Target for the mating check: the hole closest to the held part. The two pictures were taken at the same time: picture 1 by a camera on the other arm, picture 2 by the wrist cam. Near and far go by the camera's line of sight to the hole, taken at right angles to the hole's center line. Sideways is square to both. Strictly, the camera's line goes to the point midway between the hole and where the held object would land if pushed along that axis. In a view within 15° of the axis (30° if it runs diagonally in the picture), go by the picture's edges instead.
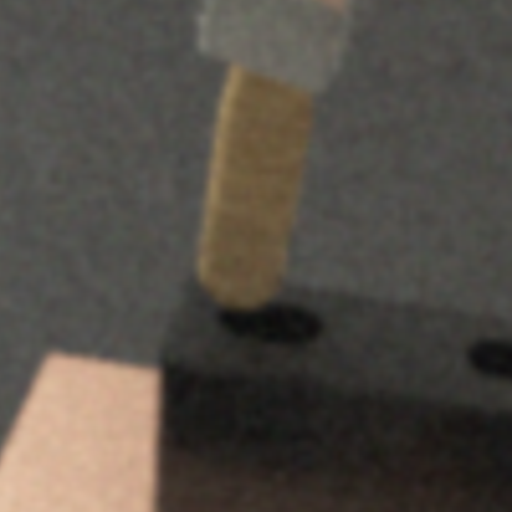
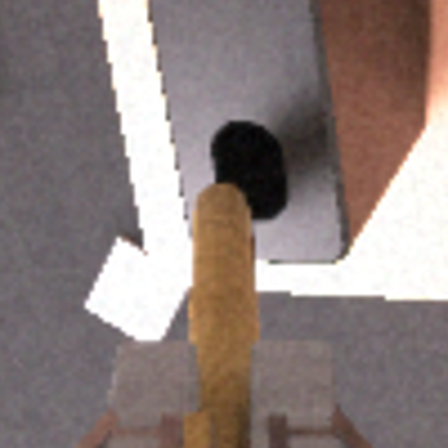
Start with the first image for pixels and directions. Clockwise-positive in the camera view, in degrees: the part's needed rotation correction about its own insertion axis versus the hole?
6.0°
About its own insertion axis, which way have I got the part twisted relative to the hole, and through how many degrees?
Counterclockwise, through 6.0 degrees.
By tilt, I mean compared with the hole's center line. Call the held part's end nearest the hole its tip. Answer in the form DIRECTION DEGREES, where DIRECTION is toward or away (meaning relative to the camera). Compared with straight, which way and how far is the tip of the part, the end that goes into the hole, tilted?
away 22.3
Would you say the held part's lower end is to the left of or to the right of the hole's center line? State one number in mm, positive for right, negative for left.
-4.4
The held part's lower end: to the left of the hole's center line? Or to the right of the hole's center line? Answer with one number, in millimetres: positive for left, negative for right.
4.4
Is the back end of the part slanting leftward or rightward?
It slants rightward.
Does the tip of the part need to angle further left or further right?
Further right
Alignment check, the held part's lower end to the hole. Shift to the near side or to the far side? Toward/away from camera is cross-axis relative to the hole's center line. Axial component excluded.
near side
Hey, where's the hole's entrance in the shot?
(271, 322)
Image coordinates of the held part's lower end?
(237, 293)
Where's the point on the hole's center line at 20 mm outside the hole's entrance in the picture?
(282, 183)
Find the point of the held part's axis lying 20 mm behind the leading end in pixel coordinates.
(252, 200)
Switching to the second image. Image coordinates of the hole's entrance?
(249, 172)
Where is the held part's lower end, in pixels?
(224, 213)
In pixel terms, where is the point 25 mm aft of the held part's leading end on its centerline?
(224, 294)
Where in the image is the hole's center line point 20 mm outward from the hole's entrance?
(185, 254)
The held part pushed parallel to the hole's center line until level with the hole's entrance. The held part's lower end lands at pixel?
(227, 210)
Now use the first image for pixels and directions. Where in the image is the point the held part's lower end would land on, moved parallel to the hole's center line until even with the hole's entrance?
(237, 299)
